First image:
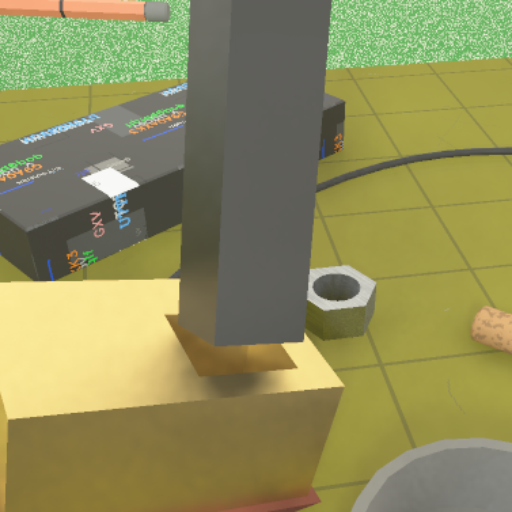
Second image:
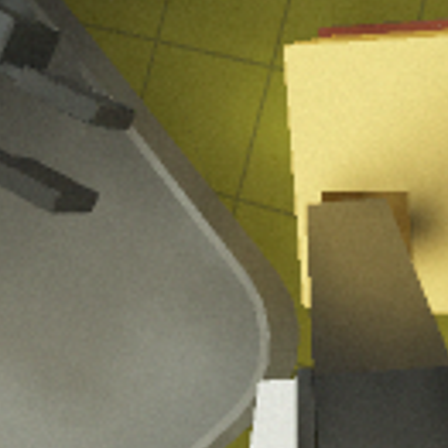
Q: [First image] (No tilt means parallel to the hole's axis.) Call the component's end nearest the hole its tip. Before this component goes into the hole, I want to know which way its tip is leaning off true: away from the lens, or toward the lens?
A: Toward the lens
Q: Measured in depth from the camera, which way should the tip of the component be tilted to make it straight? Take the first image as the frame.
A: Away from the camera
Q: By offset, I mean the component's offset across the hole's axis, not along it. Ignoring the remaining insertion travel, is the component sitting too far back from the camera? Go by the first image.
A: No.
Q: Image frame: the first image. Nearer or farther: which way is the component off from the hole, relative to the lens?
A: Nearer
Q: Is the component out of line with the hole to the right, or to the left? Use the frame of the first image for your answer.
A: right
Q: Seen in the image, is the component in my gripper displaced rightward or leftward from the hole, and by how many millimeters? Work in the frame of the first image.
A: Rightward, 1.4 mm
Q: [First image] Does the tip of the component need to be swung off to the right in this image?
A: No.
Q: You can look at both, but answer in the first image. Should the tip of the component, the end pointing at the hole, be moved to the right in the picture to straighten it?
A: No
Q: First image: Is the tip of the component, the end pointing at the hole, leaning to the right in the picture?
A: Yes
